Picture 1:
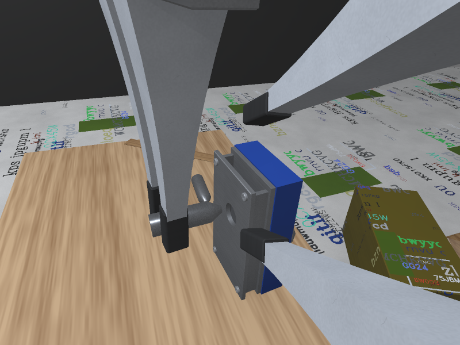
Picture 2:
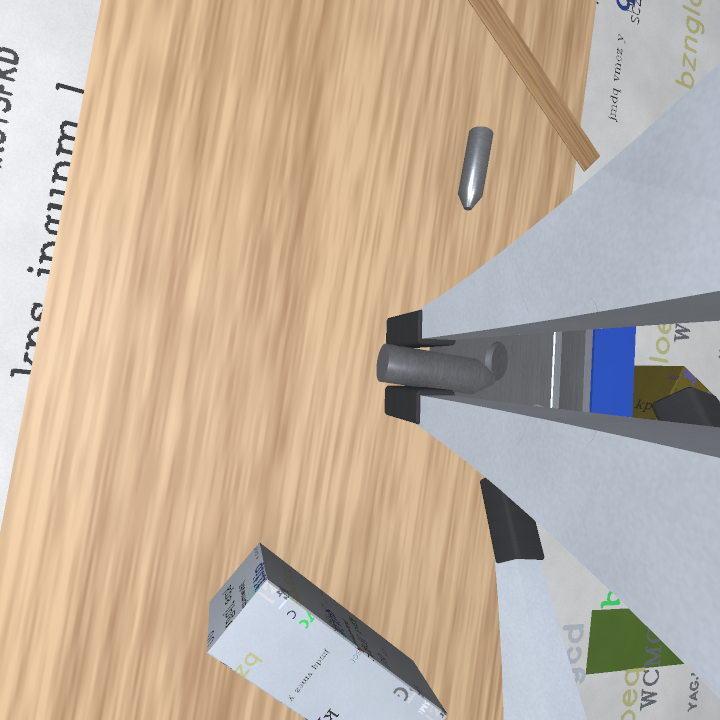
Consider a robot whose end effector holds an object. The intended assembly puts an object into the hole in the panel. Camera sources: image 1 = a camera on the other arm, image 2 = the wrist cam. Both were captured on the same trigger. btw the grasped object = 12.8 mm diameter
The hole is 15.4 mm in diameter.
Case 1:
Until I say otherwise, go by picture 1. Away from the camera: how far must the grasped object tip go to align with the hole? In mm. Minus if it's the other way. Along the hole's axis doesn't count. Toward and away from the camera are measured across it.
14.4
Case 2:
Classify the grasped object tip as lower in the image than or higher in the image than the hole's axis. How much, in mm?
4.9 mm higher
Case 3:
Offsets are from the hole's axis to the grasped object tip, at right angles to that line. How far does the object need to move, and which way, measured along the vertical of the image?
4.9 mm toward the bottom
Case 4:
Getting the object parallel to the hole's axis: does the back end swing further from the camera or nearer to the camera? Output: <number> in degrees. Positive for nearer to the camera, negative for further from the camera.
5
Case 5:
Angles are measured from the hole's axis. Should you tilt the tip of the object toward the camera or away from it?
away
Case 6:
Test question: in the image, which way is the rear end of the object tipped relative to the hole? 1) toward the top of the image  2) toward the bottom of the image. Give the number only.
1
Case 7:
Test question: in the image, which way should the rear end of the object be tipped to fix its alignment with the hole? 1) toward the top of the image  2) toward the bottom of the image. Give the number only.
2
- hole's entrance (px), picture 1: (230, 214)
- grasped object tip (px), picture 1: (221, 208)
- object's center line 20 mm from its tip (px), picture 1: (188, 216)
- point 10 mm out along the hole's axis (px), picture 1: (216, 218)
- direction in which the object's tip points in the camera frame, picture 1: [0.94, -0.20, 0.29]
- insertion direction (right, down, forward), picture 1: [0.90, -0.21, 0.38]
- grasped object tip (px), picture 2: (492, 379)
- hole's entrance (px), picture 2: (495, 361)
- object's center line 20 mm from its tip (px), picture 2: (440, 371)
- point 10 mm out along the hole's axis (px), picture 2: (473, 359)
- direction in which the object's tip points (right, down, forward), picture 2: [0.95, 0.14, 0.27]
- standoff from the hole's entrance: 10.2 mm
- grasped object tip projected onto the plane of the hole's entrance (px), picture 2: (516, 380)
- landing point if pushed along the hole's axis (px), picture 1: (236, 204)
